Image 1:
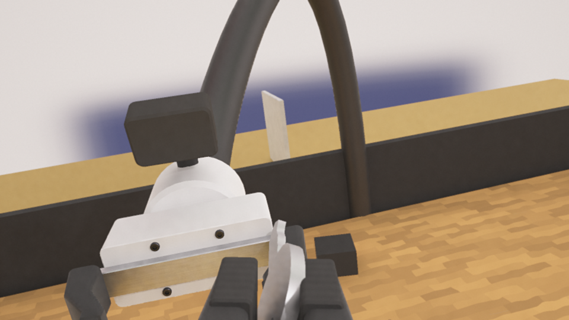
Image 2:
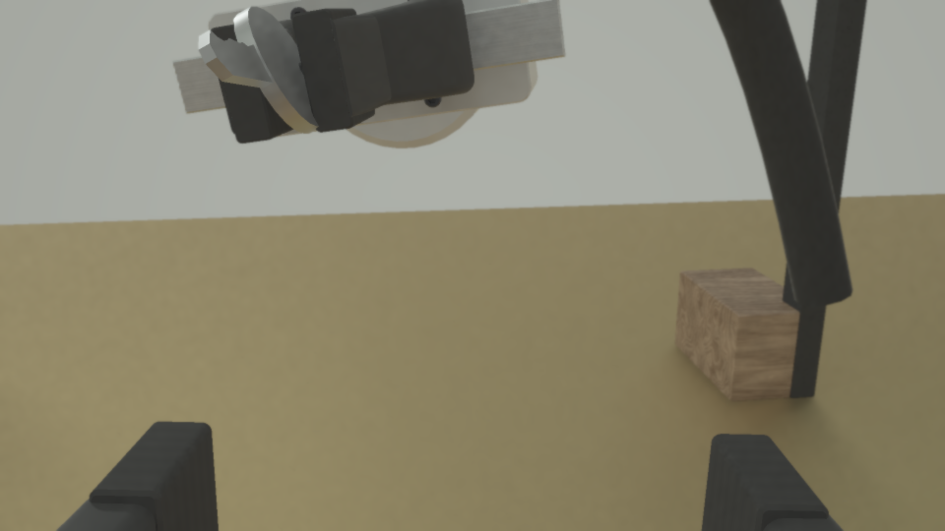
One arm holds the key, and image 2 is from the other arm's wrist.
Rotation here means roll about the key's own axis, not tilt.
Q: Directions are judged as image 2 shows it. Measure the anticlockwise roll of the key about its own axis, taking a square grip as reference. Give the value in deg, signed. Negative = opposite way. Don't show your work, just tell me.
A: 19
